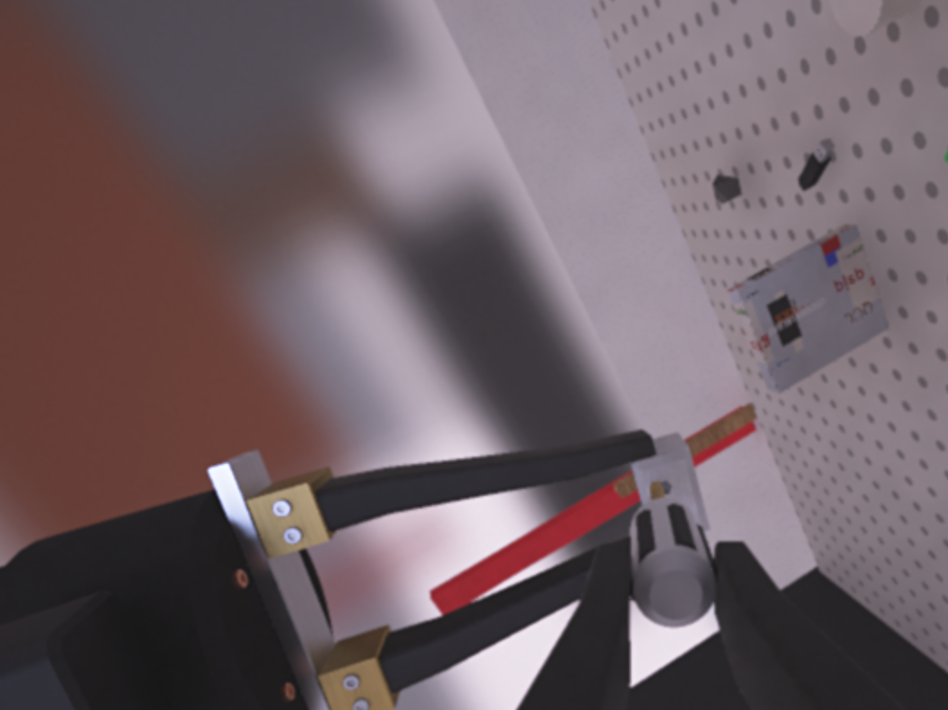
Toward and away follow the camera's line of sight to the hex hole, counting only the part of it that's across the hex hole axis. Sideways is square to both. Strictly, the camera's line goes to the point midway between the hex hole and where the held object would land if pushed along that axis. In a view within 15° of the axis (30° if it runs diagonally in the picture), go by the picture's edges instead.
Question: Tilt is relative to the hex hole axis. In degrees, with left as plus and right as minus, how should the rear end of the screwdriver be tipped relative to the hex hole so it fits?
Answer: -3°
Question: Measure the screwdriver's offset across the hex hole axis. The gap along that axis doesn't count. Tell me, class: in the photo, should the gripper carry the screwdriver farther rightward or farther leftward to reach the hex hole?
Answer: It should carry it farther rightward.
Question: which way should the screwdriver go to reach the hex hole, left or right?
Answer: right
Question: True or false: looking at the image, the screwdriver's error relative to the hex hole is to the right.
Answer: False
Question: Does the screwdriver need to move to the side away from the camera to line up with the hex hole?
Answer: Yes
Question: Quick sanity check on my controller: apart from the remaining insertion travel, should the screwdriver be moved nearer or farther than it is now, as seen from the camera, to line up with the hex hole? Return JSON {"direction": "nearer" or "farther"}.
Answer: {"direction": "farther"}
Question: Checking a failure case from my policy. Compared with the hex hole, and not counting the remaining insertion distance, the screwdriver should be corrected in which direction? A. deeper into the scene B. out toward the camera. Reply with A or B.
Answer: A
